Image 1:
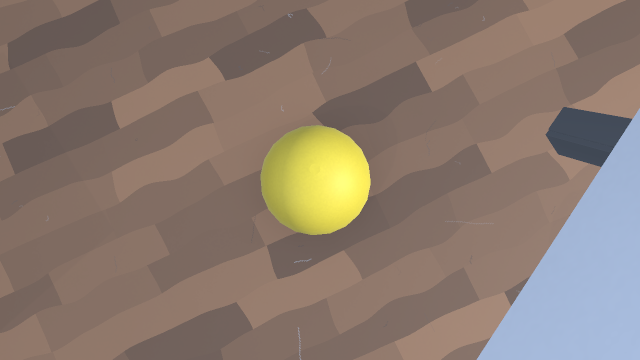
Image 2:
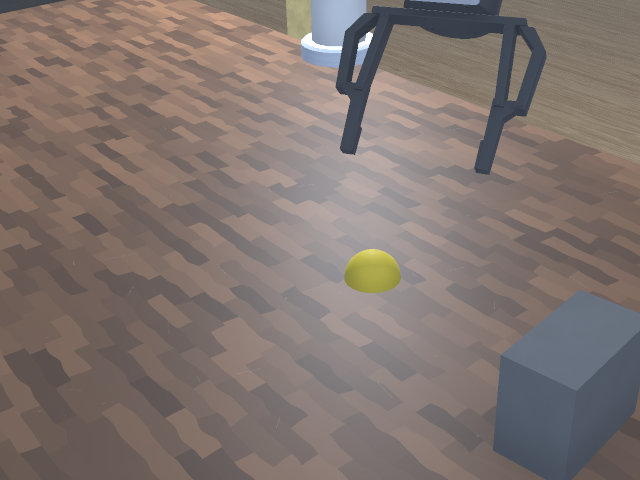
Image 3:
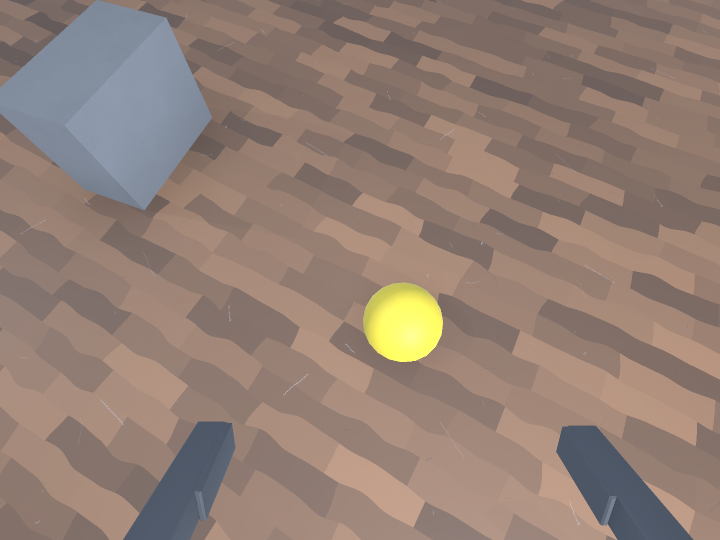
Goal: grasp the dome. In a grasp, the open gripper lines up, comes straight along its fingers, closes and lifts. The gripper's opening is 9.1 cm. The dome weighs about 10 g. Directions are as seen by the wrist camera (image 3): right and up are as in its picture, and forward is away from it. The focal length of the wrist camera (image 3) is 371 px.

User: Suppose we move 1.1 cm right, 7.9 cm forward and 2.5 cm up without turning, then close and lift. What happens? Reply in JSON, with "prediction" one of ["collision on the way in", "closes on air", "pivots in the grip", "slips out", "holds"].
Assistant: {"prediction": "holds"}
